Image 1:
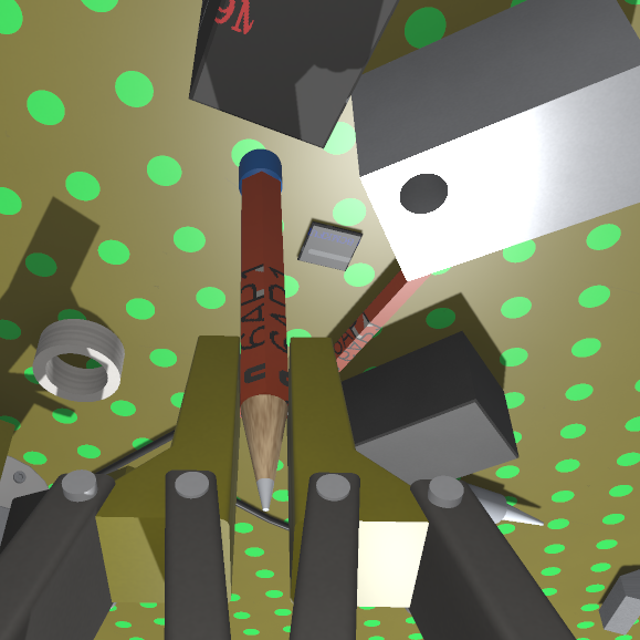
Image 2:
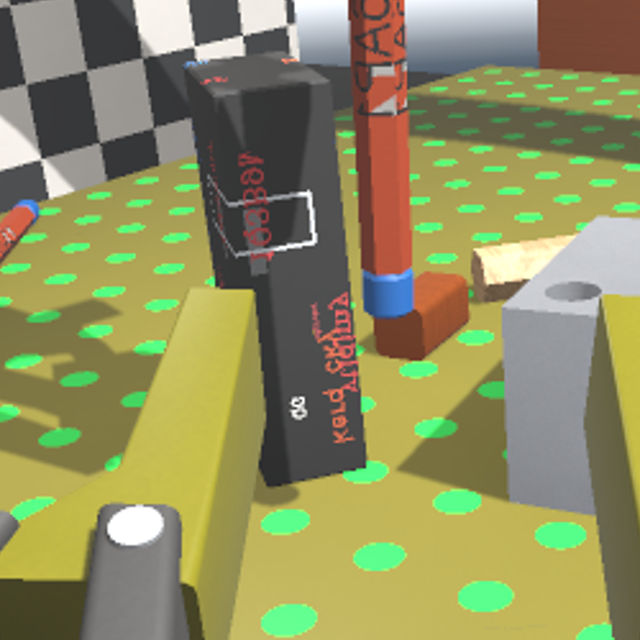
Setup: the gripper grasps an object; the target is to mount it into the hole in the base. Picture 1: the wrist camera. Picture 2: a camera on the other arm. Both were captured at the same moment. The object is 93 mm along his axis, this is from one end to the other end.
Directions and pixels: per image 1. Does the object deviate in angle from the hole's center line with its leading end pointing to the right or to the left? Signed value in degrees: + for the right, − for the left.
-1.3
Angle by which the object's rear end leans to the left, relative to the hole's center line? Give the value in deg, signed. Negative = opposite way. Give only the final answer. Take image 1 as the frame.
-1.3
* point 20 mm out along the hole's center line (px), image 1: [433, 246]
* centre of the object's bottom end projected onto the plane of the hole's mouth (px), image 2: [390, 332]
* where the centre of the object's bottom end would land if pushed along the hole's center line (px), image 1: [260, 154]
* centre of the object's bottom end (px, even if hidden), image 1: [260, 165]
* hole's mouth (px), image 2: [573, 291]
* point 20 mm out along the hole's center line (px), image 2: [571, 199]
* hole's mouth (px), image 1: [423, 194]
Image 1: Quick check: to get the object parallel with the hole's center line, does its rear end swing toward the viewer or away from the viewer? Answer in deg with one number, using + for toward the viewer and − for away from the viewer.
1.9
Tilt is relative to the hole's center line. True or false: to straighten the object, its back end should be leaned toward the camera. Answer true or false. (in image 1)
true
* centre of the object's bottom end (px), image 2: [388, 312]
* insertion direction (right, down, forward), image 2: [0.07, 0.90, 0.44]
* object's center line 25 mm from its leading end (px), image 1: [261, 235]
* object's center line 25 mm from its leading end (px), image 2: [383, 188]
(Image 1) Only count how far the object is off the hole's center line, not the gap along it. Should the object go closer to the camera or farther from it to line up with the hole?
Farther
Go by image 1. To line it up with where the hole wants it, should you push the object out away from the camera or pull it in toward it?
Push out
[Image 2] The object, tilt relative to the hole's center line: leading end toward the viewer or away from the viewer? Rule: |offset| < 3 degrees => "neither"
neither
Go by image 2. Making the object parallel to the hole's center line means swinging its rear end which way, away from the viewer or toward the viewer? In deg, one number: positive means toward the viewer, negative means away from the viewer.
-0.2
